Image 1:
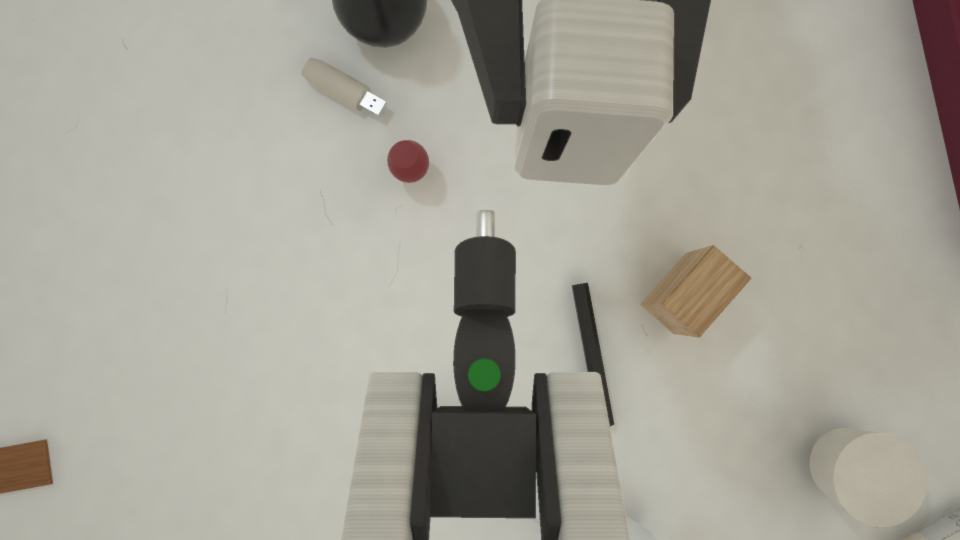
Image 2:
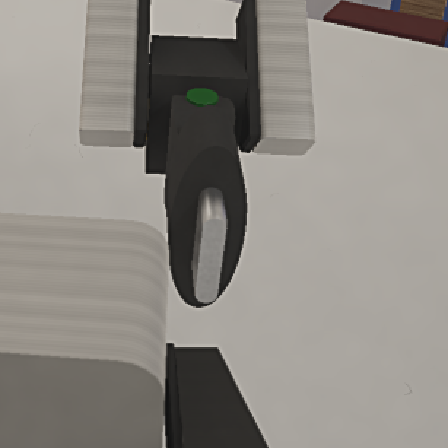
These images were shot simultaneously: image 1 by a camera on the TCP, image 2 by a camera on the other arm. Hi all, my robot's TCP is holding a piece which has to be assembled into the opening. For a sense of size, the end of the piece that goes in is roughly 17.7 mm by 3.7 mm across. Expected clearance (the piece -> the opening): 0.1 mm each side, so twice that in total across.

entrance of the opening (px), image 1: x=555, y=146
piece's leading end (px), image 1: x=485, y=220
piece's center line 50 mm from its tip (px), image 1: x=483, y=472
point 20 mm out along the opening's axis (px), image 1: x=551, y=240
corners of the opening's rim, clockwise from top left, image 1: x=552, y=128, x=573, y=130, x=558, y=161, x=540, y=160
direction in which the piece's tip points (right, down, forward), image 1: [0.01, -0.99, 0.16]
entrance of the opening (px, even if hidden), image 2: x=114, y=320
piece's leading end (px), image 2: x=210, y=262
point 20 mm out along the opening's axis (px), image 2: x=125, y=221
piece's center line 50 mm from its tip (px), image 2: x=191, y=98
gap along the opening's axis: 16 mm
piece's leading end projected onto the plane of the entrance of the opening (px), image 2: x=213, y=345
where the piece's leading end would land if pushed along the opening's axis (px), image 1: x=490, y=147
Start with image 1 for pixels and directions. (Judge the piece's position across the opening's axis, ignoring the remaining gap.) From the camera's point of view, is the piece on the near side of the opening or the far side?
The far side.
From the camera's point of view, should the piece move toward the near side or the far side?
Toward the near side.
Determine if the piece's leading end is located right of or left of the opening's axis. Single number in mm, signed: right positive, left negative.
-14
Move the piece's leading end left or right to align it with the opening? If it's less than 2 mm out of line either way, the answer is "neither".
right
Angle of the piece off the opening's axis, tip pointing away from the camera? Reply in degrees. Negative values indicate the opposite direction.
-1.0
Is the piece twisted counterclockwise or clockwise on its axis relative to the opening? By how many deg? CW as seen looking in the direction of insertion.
counterclockwise, 2.1°
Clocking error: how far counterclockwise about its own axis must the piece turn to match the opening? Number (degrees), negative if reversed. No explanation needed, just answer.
-2.1
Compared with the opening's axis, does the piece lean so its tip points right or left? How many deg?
left, 3.0°
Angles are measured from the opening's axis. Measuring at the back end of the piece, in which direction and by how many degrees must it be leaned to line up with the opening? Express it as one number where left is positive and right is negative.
+3.0°
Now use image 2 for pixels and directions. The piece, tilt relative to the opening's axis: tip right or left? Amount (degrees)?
right, 3.1°
